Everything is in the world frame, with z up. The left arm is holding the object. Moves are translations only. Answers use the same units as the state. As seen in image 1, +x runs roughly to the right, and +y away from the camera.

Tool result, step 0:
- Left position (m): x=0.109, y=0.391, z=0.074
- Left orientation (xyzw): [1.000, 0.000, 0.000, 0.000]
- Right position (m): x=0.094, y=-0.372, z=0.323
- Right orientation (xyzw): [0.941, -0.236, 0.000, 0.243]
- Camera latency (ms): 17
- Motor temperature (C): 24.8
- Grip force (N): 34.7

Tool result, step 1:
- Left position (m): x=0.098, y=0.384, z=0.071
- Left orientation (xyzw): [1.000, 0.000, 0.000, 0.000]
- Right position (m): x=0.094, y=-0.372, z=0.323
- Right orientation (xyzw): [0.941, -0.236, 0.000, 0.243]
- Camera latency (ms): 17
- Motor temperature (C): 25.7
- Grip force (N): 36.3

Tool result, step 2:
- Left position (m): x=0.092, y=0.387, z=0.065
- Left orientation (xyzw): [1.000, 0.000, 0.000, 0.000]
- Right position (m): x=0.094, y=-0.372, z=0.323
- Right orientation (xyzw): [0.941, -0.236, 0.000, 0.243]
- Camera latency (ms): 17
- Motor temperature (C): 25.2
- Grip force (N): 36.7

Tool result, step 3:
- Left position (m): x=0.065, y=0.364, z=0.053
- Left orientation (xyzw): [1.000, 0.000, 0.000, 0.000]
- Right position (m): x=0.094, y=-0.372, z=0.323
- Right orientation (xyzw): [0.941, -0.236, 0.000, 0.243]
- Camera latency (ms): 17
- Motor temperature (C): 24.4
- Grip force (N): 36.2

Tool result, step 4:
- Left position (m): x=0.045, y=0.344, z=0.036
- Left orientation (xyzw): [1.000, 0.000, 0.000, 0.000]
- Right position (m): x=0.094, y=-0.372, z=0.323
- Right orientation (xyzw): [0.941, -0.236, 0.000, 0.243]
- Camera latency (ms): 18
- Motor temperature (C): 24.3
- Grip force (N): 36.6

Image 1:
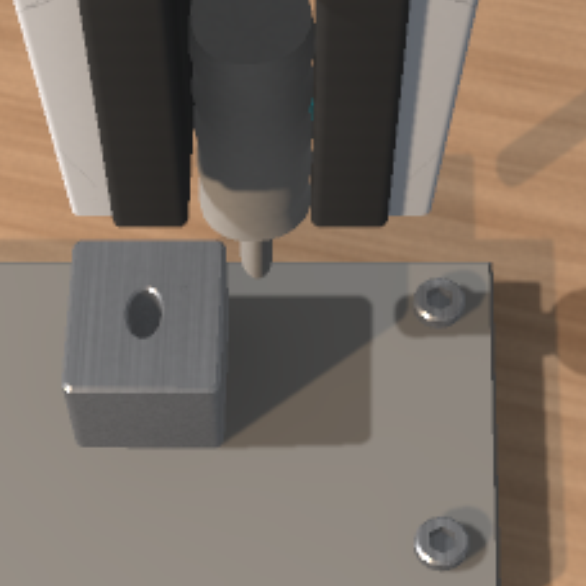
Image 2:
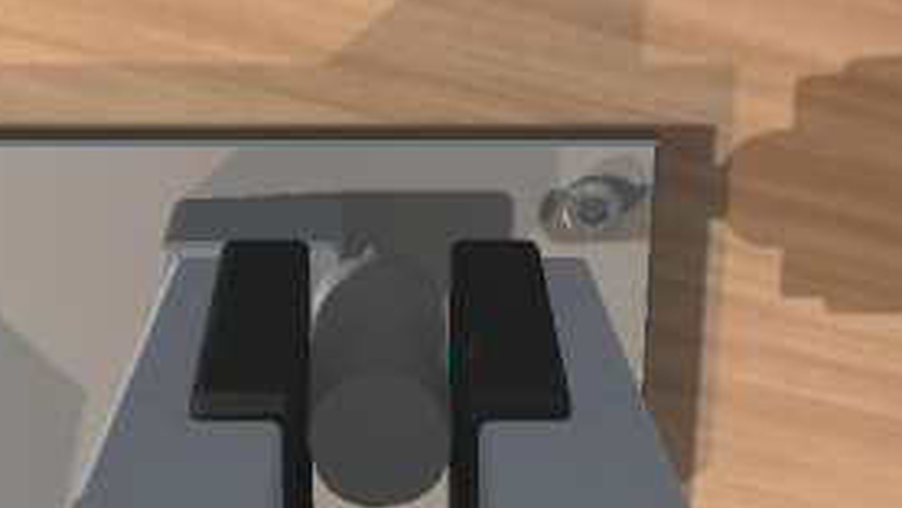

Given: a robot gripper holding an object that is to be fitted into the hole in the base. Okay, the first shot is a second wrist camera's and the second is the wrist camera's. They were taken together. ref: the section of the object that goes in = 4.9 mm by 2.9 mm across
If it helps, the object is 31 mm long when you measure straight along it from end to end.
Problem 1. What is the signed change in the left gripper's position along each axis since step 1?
x=-0.053, y=-0.040, z=-0.035

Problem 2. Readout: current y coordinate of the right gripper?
-0.372
